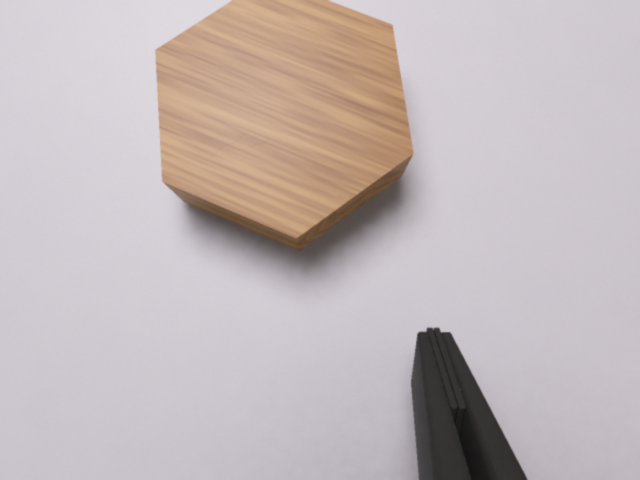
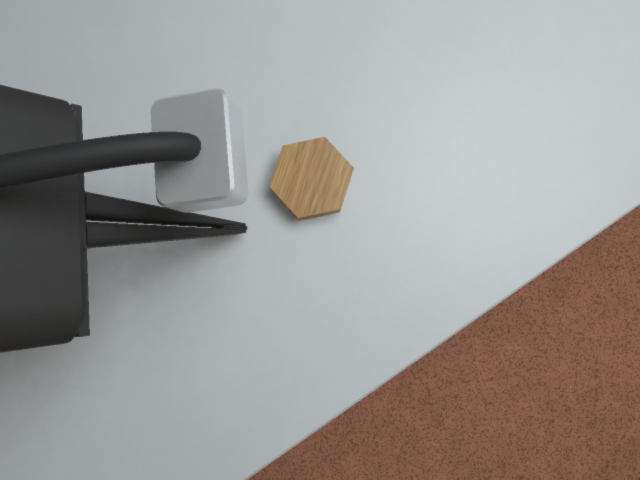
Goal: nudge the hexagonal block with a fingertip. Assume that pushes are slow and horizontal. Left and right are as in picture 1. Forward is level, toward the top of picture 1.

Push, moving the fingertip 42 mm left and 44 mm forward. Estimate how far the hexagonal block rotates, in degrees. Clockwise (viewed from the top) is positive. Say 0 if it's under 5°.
25

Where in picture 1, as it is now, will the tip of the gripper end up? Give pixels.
(250, 170)
